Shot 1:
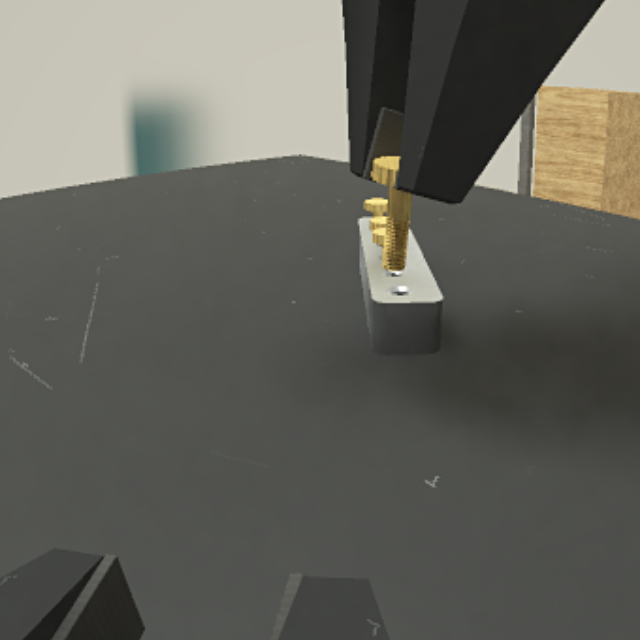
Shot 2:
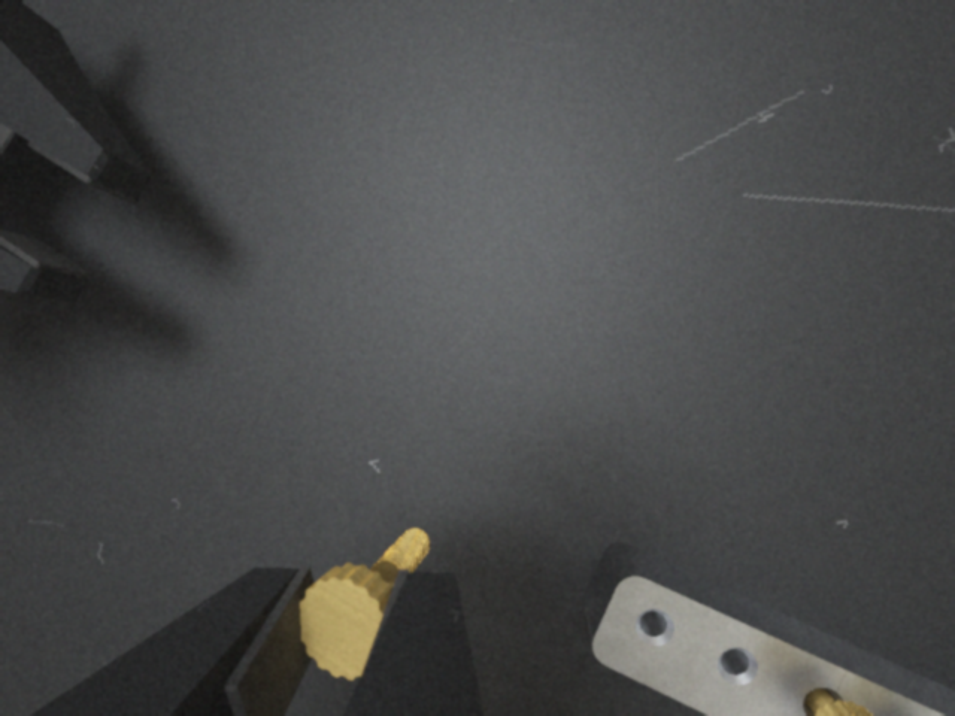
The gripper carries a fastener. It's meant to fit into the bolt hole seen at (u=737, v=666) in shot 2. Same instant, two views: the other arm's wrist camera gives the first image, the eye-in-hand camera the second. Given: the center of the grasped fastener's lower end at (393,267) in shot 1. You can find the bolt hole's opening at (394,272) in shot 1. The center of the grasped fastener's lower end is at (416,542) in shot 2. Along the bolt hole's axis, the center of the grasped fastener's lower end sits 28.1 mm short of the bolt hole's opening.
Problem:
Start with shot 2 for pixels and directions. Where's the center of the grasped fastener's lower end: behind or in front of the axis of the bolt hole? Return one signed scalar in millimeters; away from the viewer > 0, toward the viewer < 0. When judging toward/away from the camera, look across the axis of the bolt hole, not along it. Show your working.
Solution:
Shot 2: leading end at (416,542), bolt hole at (737,666)
Shot 1: leading end at (393,267), bolt hole at (394,272)
Let g be the gap along the axis, d the offset away from shot 2's camera, and s the offset to the right in shot 2
s ≈ -61.7 mm
In shot 2 it looks -37.8 mm out along the axis: 0.64 g + 0.73 d + 0.26 s = -37.8
In shot 1 it looks 1.4 mm out along the axis: 0.95 g + 0.2 d + 0.23 s = 1.4
Solving: g = 27.8 mm, d = -54.2 mm
Answer: -54.2
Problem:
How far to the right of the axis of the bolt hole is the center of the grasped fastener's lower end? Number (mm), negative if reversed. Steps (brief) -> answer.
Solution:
Leading end at (416,542), bolt hole at (737,666)
Gap along the axis ≈ 28.1 mm
Pushed straight in, it lands at (444,495)
Its miss has a component of 245.4 px to the left
Scale that way ≈ 3.98 px/mm
Offset = 245.4 / 3.98 = 61.7 mm
Answer: -61.7
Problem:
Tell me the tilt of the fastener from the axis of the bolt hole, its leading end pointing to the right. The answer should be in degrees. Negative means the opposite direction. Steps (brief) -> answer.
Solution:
Leading end at (416,542)
20 mm back along its center line: (366,600)
If it were straight, that would be at (382,599)
The difference has a component of 16.0 px to the left
At about 6.17 px/mm, that's 16.0 / 6.17 = 2.6 mm
Its back end leans asin(2.6 / 20) = 7° that way, so its leading end points to the right
Answer: 7
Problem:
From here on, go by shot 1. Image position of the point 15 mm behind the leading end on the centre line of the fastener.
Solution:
(399,210)
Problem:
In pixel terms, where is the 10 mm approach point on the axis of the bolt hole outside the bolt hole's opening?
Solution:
(394,247)
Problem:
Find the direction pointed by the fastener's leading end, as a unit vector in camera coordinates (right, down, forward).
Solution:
[-0.07, 0.90, 0.42]
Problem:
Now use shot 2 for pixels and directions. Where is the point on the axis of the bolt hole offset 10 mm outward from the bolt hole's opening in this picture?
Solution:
(758,698)
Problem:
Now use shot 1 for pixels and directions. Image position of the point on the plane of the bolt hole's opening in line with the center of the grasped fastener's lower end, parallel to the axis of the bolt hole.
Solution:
(391,367)
